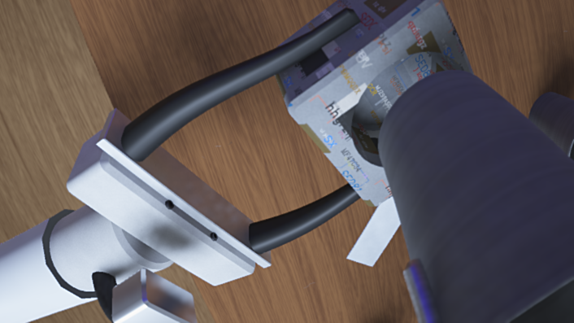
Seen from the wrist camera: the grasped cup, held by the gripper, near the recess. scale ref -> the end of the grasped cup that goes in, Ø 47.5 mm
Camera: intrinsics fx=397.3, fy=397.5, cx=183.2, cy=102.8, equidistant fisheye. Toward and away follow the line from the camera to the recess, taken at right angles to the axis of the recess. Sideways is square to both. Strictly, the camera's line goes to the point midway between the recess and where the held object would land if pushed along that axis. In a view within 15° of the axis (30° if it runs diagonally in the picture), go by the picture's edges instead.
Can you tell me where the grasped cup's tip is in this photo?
(439, 131)
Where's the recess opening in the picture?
(413, 114)
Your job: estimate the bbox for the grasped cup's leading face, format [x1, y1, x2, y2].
[378, 69, 493, 183]
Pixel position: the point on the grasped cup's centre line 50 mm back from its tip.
(504, 236)
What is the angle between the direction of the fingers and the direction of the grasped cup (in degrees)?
10.8°
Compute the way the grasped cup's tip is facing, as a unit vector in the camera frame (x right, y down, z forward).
[0.11, -0.50, 0.86]
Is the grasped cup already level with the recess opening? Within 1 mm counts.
no
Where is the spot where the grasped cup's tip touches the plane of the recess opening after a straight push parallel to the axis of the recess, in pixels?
(416, 103)
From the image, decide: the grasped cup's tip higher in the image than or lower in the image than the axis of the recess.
higher
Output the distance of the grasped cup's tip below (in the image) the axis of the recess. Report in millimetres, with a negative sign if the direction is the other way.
-3.9
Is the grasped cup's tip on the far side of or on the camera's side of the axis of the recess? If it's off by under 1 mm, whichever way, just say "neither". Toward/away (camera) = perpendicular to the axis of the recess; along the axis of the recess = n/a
camera's side
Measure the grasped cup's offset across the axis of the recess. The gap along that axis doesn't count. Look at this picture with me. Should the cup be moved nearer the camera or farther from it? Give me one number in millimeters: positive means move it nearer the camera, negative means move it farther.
-3.4 mm
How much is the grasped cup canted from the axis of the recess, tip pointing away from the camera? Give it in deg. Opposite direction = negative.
5.3
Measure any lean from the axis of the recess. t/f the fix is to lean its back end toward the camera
false
